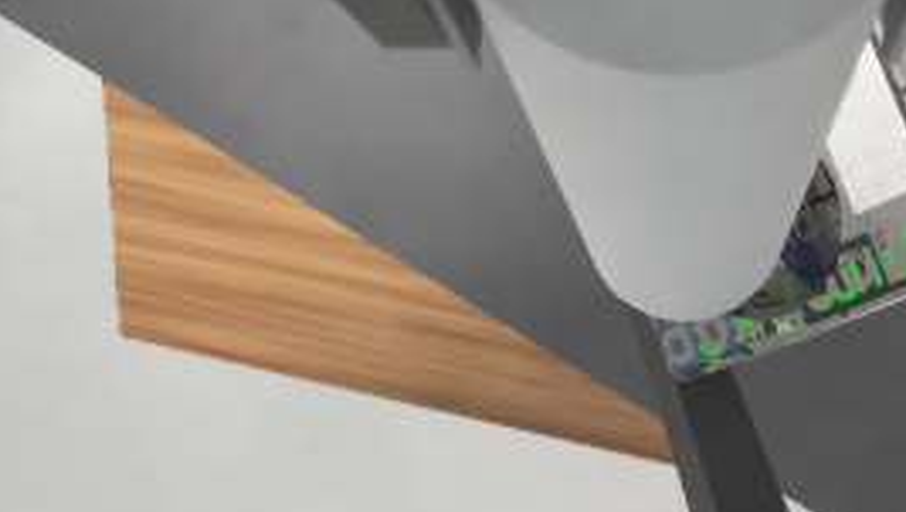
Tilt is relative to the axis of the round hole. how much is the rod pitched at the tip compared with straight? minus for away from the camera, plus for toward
-33°

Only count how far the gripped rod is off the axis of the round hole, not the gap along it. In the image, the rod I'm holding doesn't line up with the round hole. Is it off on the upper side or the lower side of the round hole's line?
upper

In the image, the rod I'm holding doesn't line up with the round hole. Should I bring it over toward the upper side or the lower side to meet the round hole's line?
lower

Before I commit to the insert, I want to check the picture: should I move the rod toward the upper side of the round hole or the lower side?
Move it toward the lower side in the picture.

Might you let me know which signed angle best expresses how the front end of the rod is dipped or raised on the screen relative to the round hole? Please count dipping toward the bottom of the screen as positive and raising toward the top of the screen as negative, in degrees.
+10°

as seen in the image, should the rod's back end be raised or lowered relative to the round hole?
it should be lowered.

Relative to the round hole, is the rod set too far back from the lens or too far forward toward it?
Too far back from the lens, 1 mm.
